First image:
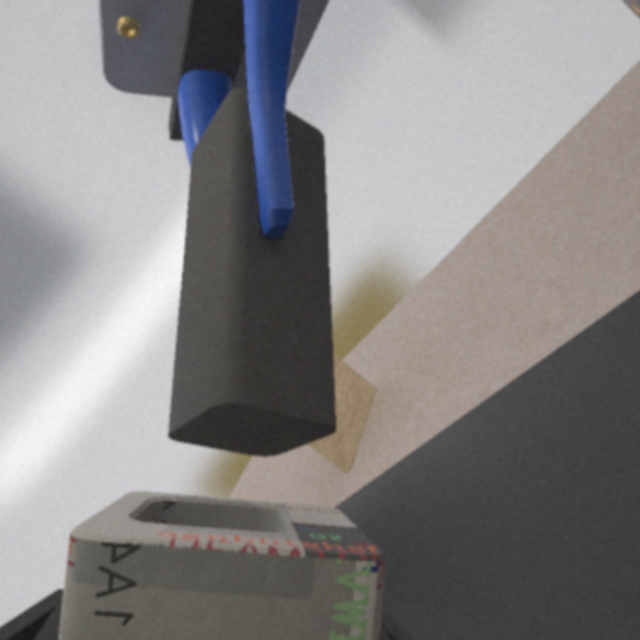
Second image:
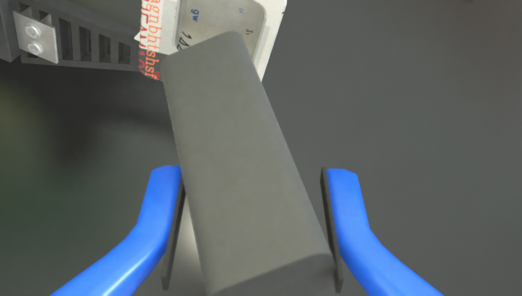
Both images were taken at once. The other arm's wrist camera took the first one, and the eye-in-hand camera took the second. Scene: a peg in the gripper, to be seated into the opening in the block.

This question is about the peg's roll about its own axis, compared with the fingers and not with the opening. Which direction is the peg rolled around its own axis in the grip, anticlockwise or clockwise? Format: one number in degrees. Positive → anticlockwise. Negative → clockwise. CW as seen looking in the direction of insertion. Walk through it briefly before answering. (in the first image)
Across its leading end, its midline runs from (188, 421) to (304, 445)
Square in the fingers, that would run from (182, 427) to (313, 440)
So it's rolled about 17° anticlockwise
Answer: 17

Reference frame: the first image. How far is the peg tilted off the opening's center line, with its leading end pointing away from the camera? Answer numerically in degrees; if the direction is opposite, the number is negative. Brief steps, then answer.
If it were straight, the peg would be seen about 88° from end-on
It's seen about 108° from end-on
Its tail end leans 108 - 88 = 20° further from the camera, so its leading end points nearer to the camera
Answer: -20

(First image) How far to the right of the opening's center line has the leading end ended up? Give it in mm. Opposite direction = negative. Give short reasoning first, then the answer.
Leading end at (250, 434), opening at (214, 511)
Gap along the axis ≈ 13.7 mm
Pushed straight in, it lands at (243, 512)
Its miss has a component of 29.1 px to the right
Scale that way ≈ 5.79 px/mm
Offset = 29.1 / 5.79 = 5.0 mm
Answer: 5.0

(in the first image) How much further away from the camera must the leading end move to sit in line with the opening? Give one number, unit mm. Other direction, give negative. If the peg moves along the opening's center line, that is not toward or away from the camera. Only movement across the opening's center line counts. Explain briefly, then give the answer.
The first image: leading end at (250, 434), opening at (214, 511)
The second image: leading end at (212, 75), opening at (217, 31)
Let g be the gap along the axis, d the offset away from the first image's camera, and s the offset to the right in the first image
s ≈ 5.0 mm
In the first image it looks 13.7 mm out along the axis: 0.98 g + 0.18 d - 0.01 s = 13.7
In the second image it looks 1.4 mm across the axis (right is positive): 1.0 d + 0.04 s = 1.4
Solving: g = 13.8 mm, d = 1.2 mm
Answer: -1.2

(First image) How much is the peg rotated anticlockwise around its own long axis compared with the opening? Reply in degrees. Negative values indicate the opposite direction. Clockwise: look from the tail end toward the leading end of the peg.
30

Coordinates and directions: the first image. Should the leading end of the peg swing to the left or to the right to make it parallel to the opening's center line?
left

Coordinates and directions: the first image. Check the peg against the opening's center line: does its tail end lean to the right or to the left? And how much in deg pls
left, 3°

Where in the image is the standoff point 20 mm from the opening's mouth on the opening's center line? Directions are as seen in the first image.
(224, 395)

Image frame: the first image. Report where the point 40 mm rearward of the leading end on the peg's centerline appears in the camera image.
(254, 247)

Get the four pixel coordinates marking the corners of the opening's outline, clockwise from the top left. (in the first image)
(127, 520), (155, 495), (278, 505), (289, 533)

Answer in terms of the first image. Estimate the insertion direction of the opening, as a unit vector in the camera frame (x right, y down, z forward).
[-0.09, 1.00, -0.03]

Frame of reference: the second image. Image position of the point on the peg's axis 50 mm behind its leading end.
(258, 223)

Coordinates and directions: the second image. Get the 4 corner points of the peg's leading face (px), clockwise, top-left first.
(155, 60), (238, 26), (262, 88), (189, 117)

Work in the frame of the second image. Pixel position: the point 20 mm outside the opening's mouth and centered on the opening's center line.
(206, 74)

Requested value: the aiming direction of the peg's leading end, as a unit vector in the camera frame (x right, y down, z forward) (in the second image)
[-0.26, -0.73, 0.63]

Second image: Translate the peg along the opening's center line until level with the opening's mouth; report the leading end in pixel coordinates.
(219, 46)

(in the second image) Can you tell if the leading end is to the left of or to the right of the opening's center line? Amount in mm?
right, 1.4 mm

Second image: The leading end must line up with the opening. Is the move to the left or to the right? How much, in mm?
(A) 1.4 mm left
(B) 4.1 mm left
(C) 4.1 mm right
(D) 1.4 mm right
A
